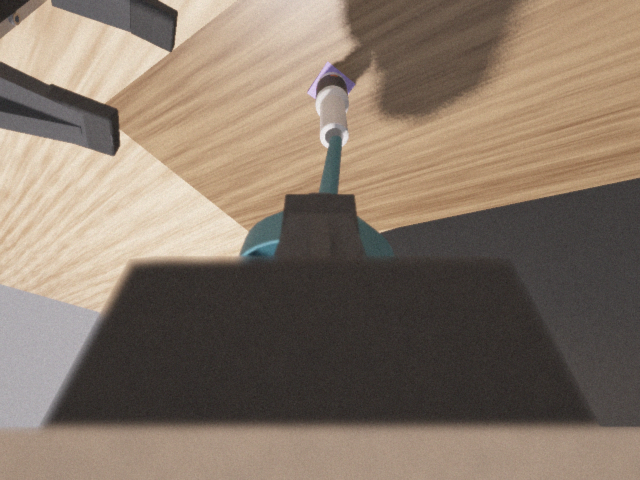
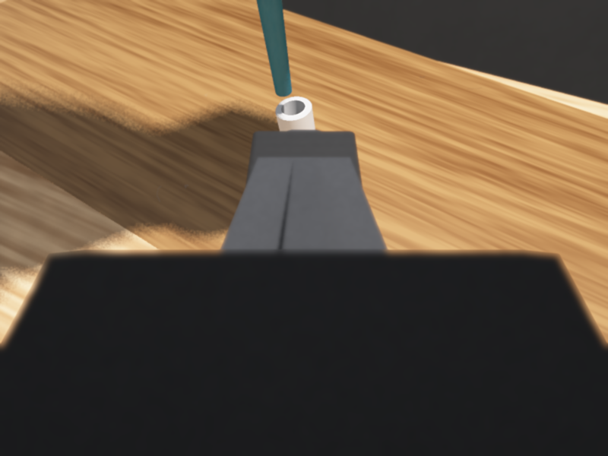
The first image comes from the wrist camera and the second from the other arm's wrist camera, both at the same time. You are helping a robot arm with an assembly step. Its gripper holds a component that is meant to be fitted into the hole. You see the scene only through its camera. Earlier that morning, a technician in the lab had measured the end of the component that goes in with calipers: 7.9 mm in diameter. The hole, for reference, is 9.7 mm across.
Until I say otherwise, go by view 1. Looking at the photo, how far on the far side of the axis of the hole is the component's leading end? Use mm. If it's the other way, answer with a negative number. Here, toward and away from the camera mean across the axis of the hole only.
-2.2

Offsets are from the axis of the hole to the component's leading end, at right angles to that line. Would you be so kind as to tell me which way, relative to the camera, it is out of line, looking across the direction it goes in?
Toward the camera
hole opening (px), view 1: [334, 136]
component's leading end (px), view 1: [335, 141]
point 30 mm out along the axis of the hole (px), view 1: [336, 173]
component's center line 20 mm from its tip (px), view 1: [332, 166]
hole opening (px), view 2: [293, 107]
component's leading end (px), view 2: [283, 91]
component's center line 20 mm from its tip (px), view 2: [275, 41]
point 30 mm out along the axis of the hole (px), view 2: [278, 31]
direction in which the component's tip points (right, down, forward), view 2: [0.08, 0.51, 0.86]
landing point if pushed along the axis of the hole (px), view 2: [287, 109]
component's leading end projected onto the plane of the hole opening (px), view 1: [335, 132]
